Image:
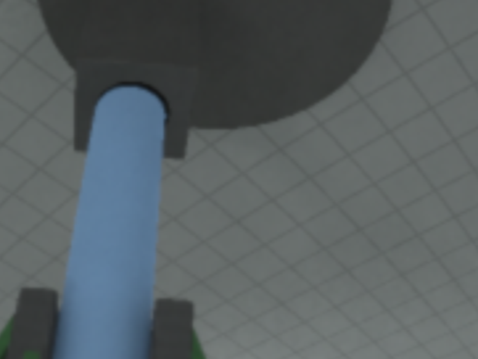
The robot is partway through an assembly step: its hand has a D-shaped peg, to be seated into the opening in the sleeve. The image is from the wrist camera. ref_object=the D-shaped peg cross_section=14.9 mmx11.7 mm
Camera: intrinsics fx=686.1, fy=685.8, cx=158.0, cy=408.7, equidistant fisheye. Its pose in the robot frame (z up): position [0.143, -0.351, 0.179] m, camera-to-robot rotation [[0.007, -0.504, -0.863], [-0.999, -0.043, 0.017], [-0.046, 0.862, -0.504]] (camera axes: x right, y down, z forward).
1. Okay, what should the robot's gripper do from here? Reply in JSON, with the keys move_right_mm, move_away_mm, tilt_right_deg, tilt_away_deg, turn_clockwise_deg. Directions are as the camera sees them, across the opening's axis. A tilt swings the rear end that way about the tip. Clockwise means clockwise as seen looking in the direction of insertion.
{"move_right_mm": 0.5, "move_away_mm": 0.0, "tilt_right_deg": 0, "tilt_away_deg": 0, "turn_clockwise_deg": 0}
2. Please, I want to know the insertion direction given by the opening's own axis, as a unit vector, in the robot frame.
[0.00, 0.00, -1.00]
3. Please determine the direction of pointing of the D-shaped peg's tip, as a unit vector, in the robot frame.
[0.00, 0.00, -1.00]
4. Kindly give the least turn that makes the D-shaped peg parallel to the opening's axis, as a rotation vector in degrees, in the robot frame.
[0, 0, 0]
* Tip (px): (130, 114)
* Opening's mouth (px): (132, 111)
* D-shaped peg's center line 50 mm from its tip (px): (108, 288)
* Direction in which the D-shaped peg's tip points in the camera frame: [0.04, -0.86, 0.50]
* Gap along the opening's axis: 1.1 mm
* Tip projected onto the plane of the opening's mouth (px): (130, 111)
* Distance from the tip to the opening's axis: 0.5 mm
